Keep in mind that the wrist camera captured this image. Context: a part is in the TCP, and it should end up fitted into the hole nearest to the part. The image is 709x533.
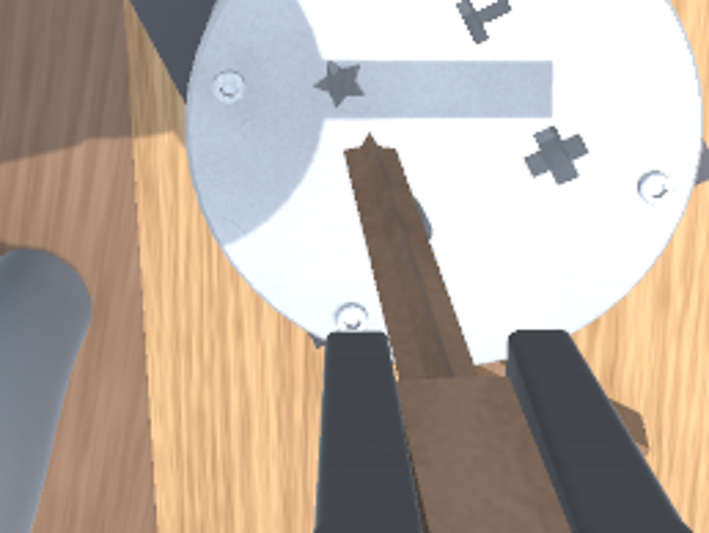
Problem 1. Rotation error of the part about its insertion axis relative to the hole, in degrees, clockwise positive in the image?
+26.0

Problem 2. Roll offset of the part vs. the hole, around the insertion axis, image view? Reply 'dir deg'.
cw 26.0

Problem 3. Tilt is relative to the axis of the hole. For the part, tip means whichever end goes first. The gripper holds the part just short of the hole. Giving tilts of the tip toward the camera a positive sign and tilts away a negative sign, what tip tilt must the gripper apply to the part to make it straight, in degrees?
-5.0°

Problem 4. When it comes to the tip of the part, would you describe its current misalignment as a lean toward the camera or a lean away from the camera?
Toward

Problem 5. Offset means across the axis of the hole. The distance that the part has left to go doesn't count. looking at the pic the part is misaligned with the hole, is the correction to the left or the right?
to the left

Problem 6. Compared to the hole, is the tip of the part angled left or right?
Left.

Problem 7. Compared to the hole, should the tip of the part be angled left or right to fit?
Right.
